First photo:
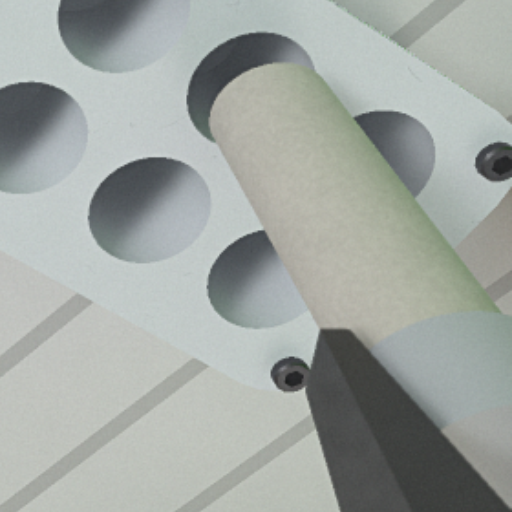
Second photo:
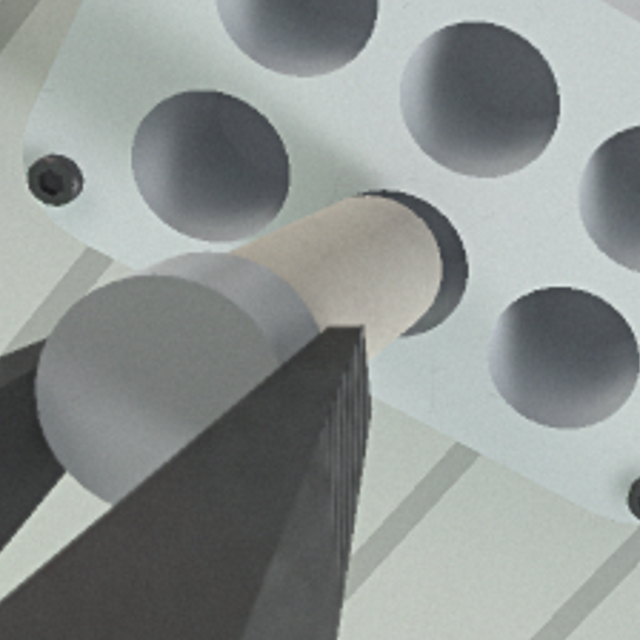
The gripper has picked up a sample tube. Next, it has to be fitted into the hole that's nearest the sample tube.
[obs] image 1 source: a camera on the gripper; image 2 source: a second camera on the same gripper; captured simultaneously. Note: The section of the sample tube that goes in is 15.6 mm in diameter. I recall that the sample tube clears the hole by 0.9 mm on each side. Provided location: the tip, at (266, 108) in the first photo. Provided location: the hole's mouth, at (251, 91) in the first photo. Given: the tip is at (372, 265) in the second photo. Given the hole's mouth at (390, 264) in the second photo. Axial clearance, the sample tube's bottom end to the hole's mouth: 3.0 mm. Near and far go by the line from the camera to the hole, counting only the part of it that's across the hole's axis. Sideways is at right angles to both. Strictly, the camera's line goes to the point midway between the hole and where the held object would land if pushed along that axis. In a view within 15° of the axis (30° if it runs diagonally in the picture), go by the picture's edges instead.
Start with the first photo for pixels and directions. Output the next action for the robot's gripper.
Swing the sample tube's back end 7.6° right and 5.9° toward the camera, pivoting on its tip. Move the sample tube 1.5 mm toward the camera. Then slide it straight in.
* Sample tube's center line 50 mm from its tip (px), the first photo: (464, 411)
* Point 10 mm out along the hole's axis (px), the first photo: (283, 123)
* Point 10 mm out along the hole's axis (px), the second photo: (364, 296)
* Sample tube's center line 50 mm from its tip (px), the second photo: (195, 375)
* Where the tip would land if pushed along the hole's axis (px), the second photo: (380, 256)
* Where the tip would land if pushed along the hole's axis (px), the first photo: (257, 98)
